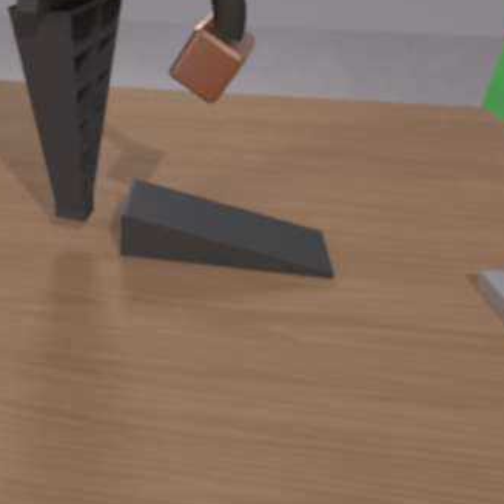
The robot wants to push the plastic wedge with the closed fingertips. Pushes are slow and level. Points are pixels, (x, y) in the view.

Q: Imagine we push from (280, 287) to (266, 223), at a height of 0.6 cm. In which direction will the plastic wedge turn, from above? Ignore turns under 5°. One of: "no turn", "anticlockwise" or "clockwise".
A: anticlockwise
